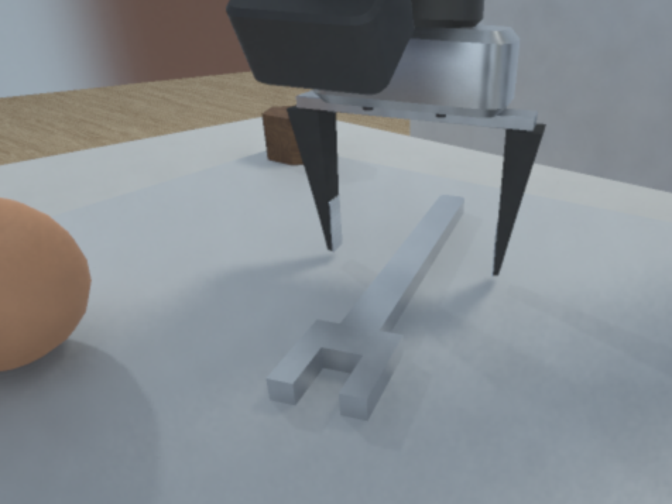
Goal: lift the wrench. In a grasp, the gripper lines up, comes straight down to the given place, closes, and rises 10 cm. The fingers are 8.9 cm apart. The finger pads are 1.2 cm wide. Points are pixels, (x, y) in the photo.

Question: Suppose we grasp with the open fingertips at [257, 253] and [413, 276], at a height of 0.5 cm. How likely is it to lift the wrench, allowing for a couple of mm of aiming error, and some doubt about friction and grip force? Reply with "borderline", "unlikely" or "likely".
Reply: unlikely
